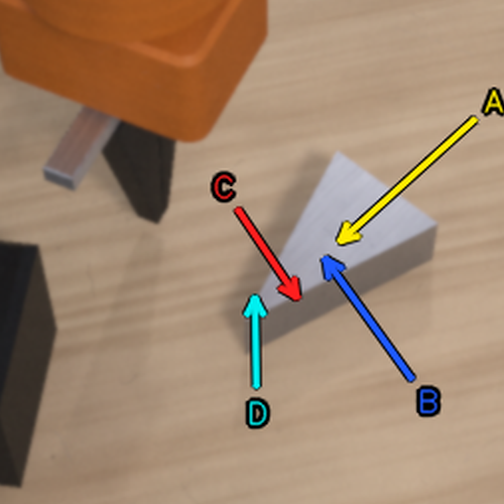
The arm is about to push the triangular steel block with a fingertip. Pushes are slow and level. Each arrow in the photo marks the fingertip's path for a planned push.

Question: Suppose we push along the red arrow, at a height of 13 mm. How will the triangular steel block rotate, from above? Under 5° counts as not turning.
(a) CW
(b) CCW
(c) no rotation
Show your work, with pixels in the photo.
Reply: The push goes from [238, 210] to [296, 296].
In the photo, it goes mostly down.
The center of mass is at [339, 248]. Projected to the push's height, it's at [340, 241].
The push's line passes left of the center of mass.
Pushing down, left of the center of mass, turns it counterclockwise.
Answer: b
